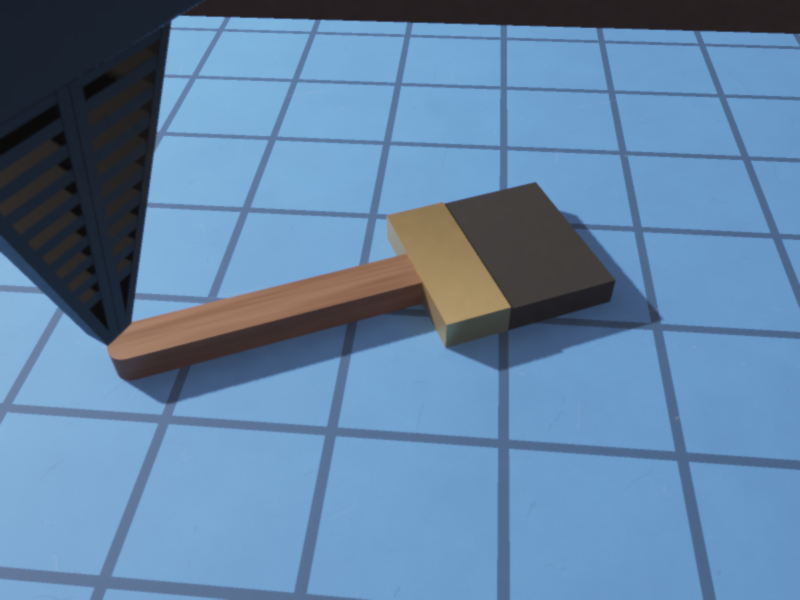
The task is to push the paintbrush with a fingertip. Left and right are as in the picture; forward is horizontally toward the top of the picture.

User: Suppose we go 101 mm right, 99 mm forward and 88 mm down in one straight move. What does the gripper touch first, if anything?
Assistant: The paintbrush
